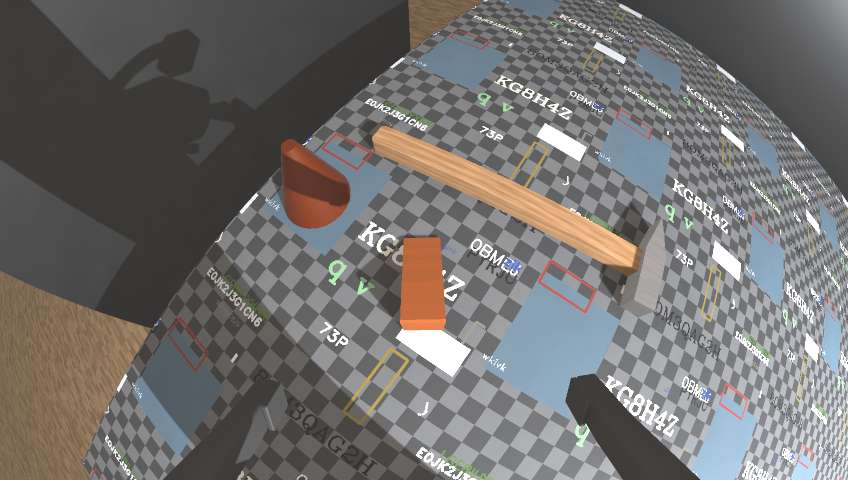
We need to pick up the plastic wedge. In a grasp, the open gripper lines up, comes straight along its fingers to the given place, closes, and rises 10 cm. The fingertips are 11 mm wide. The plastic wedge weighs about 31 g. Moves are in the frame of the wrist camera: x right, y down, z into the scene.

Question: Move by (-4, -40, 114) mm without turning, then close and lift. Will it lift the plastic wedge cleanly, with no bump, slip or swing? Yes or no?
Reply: No
